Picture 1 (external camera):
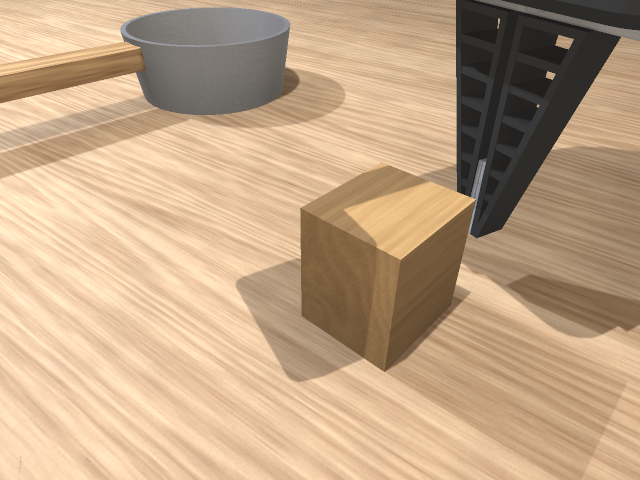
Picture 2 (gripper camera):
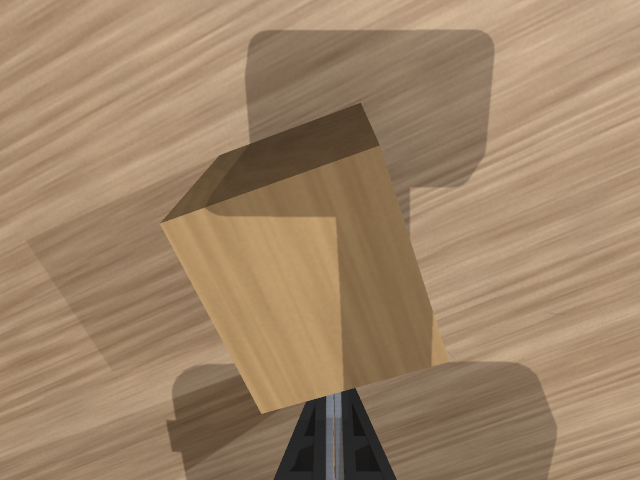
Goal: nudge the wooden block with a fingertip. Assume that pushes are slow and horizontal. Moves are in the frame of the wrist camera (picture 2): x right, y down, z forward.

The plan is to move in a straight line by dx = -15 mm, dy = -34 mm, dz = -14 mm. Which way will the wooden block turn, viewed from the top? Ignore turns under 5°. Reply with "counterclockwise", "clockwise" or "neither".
clockwise
